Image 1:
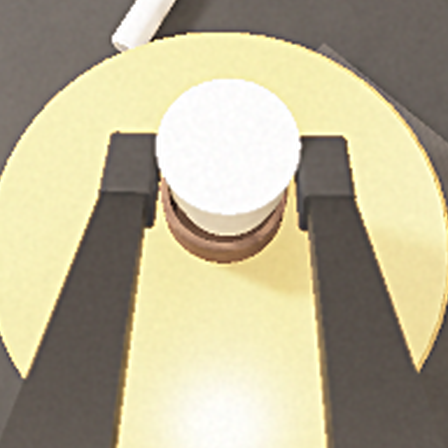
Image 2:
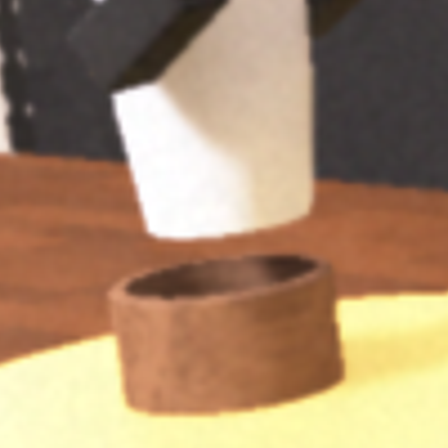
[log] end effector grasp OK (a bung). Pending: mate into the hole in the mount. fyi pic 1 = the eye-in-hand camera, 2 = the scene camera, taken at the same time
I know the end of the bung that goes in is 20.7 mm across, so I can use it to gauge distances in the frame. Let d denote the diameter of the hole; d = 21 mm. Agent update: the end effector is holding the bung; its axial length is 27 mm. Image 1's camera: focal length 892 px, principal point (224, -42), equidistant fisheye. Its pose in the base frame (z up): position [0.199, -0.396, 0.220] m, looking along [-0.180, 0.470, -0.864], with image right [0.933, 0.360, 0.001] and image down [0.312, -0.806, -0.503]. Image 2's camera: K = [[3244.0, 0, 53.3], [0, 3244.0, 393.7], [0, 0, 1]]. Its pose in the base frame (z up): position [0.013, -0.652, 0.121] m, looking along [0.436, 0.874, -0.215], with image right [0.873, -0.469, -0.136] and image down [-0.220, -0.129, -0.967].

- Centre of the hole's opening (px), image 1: (224, 188)
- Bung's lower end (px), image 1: (227, 189)
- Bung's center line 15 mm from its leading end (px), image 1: (227, 166)
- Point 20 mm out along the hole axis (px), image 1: (224, 157)
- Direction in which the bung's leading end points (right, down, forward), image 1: [0.00, 0.50, 0.86]
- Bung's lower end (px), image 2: (229, 219)
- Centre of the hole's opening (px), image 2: (219, 276)
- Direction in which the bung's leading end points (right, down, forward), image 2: [0.14, 0.97, 0.22]
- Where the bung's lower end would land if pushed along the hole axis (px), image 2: (237, 275)
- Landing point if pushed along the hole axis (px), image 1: (227, 198)
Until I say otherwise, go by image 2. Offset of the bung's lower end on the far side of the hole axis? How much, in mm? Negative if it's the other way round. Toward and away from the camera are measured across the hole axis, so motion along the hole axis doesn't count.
-1
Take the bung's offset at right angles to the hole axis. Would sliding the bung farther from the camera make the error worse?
No
